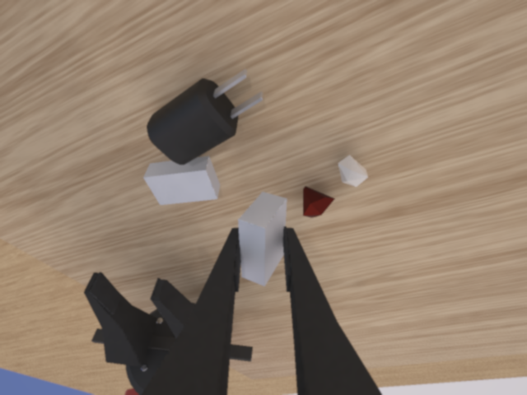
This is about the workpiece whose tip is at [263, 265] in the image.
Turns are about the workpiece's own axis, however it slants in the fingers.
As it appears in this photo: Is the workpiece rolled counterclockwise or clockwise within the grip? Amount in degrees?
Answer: Clockwise, 26 degrees
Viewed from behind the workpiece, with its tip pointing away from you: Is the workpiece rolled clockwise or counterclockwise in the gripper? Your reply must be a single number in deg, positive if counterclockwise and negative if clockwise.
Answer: -26
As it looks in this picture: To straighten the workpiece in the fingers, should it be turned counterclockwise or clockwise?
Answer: Counterclockwise
